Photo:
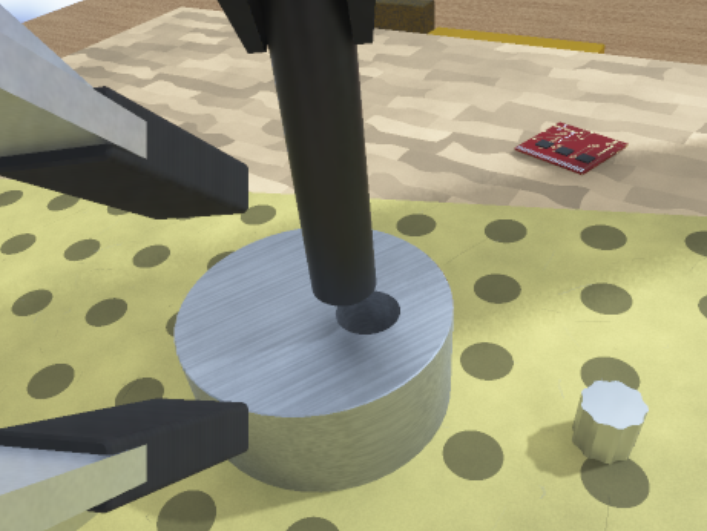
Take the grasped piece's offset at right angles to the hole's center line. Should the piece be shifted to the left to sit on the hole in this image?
No
